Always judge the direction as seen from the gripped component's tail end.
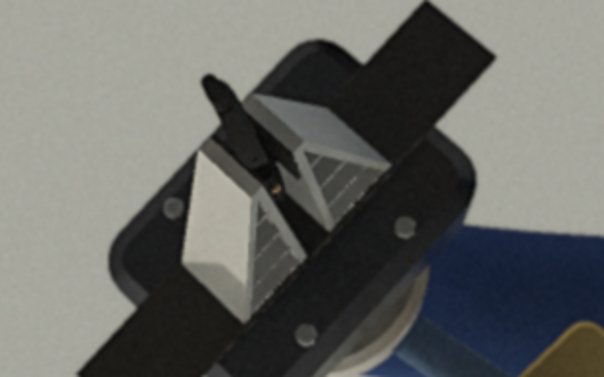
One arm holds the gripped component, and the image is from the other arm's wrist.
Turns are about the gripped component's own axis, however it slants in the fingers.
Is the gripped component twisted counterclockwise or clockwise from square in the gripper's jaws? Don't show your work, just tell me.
counterclockwise

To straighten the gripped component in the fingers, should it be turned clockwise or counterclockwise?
clockwise
